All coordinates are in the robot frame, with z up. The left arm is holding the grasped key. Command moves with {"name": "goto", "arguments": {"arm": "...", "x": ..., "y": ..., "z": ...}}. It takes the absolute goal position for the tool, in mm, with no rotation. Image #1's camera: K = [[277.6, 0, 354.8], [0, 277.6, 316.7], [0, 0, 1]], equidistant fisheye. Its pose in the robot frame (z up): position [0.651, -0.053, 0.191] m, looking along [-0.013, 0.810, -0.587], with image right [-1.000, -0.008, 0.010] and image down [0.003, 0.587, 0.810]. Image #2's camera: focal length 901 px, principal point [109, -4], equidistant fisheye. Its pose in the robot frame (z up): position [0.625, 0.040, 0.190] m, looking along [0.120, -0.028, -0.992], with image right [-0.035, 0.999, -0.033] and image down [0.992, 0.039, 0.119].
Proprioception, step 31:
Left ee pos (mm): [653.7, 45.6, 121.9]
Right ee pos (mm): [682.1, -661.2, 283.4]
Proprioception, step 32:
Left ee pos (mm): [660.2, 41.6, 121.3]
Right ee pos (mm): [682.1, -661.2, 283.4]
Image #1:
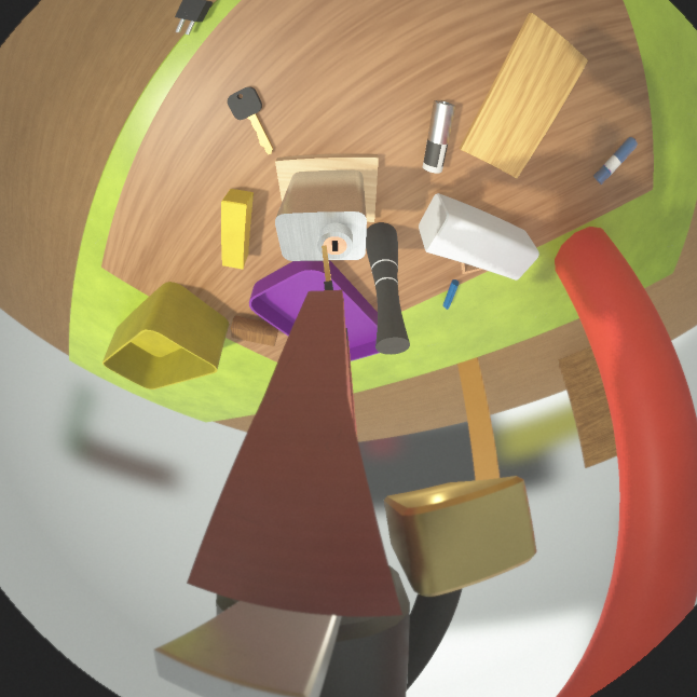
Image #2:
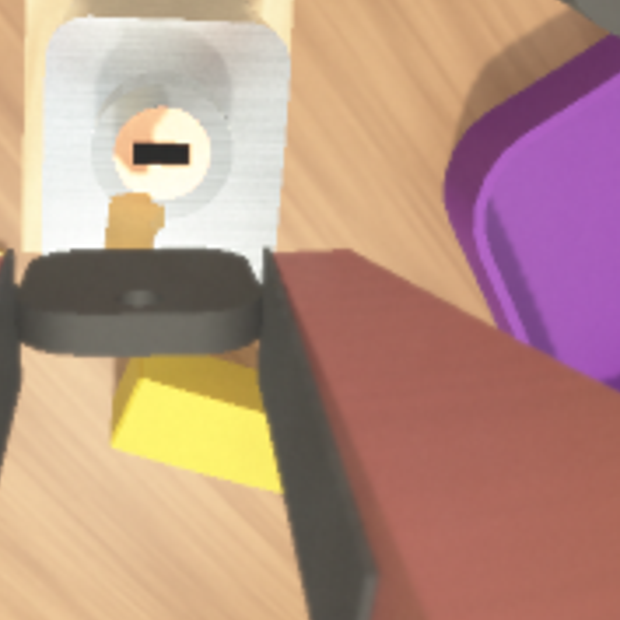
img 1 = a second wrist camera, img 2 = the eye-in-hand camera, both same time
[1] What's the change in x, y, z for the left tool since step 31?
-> [6.5, -4.0, -0.6]

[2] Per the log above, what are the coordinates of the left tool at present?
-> [660.2, 41.6, 121.3]
